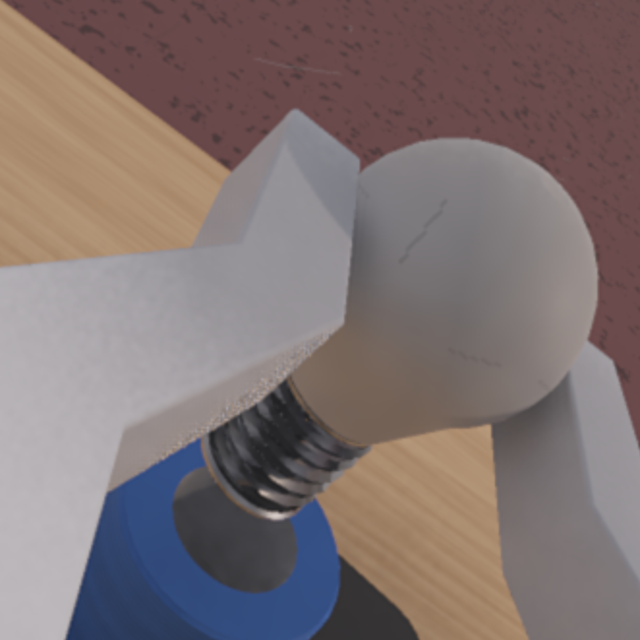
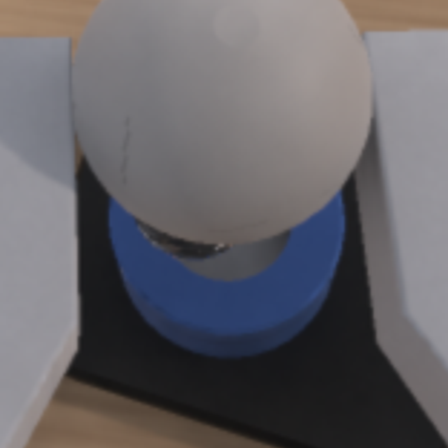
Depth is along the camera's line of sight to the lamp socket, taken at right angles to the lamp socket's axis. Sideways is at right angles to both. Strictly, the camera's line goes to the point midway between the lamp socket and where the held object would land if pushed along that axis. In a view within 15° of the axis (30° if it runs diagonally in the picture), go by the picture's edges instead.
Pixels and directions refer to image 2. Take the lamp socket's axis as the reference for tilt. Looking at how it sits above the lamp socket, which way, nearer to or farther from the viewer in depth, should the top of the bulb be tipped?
Toward the viewer
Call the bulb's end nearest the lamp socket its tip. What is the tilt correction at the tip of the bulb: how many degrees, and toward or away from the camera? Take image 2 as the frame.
3° away from the camera
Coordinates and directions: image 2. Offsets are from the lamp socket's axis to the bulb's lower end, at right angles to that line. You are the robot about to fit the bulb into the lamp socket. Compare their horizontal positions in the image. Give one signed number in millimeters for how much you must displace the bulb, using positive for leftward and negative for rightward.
-3.3 mm
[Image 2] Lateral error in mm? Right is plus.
-3.3 mm
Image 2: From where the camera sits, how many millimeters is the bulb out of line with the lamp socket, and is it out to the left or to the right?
3.3 mm, to the left
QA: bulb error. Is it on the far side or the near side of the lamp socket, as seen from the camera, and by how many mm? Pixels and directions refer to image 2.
Near side, 0.9 mm
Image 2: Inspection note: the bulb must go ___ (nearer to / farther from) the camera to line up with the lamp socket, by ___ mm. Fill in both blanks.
Farther from, 0.9 mm
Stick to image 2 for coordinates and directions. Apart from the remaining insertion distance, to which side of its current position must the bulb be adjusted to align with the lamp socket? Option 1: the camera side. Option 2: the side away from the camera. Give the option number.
2
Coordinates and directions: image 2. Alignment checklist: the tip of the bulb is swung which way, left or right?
left
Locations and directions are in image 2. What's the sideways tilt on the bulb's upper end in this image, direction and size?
Right, 6°
